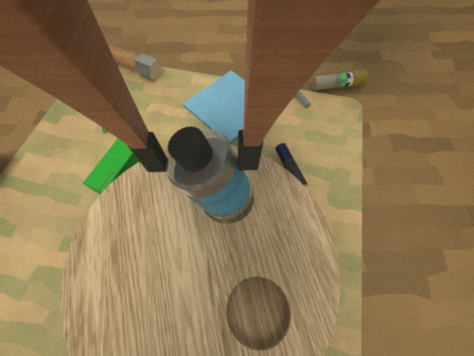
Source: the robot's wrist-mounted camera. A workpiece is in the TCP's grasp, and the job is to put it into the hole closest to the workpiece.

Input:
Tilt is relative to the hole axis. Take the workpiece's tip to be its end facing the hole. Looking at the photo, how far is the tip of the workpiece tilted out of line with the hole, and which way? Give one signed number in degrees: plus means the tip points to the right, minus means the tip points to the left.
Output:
15°

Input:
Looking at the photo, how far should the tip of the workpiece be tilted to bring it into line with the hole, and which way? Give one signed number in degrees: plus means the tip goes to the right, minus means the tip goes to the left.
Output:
-15°

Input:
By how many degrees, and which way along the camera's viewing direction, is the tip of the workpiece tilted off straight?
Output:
2° toward the camera
